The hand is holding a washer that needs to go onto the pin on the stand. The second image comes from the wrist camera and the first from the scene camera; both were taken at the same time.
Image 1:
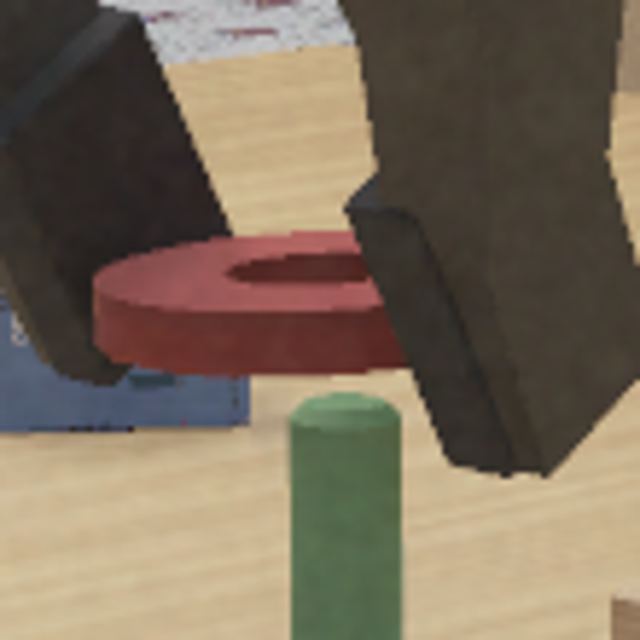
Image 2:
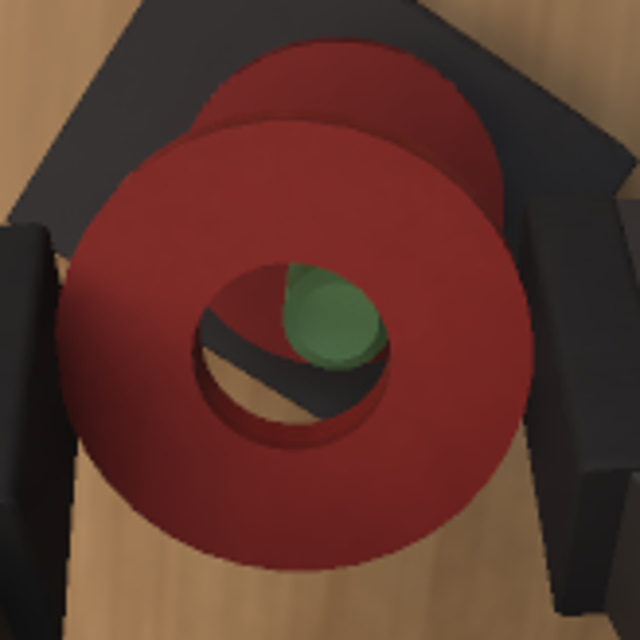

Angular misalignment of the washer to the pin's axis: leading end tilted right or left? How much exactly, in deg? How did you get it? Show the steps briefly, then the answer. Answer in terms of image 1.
Leading end at (320, 332)
10 mm back along its center line: (314, 226)
If it were straight, that would be at (319, 226)
The difference has a component of 4.6 px left
At about 10.97 px/mm, that's 4.6 / 10.97 = 0.4 mm
Its rear end leans asin(0.4 / 10) = 2° that way, so its leading end points right
Answer: right, 2 degrees

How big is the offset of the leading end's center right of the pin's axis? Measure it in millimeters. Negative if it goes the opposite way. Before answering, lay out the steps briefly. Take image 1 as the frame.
Leading end at (320, 332), pin at (345, 401)
Gap along the axis ≈ 5.9 mm
Pushed straight on, it lands at (321, 394)
Its miss has a component of 24.1 px left
Scale that way ≈ 10.92 px/mm
Offset = 24.1 / 10.92 = 2.2 mm
Answer: -2.2

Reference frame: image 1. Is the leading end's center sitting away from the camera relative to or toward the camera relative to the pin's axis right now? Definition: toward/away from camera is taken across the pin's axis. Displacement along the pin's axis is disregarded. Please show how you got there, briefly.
Image 1: leading end at (320, 332), pin at (345, 401)
Image 2: leading end at (295, 335), pin at (338, 322)
Let g be the gap along the axis, d the offset away from image 1's camera, and s the offset to the right in image 1
s ≈ -2.2 mm
In image 1 it looks 6.4 mm out along the axis: 0.98 g + 0.22 d = 6.4
In image 2 it looks 1.2 mm out along the axis: 0.3 g - 0.68 d - 0.67 s = 1.2
Solving: g = 5.9 mm, d = 3.0 mm
Answer: away

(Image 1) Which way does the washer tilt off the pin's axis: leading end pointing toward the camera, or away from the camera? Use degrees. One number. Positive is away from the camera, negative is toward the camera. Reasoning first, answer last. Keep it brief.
If it were straight, the washer would be seen about 78° from end-on
It's seen about 79° from end-on
Its rear end leans 79 - 78 = 1° away from the camera, so its leading end points toward the camera
Answer: -1
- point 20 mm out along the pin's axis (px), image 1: (343, 187)
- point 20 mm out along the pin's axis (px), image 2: (338, 398)
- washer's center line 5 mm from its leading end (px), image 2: (292, 354)
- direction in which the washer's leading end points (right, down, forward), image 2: [0.03, -0.32, 0.95]
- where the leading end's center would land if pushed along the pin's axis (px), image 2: (297, 315)

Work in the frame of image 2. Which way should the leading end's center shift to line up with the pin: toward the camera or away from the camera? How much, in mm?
away, 0.5 mm
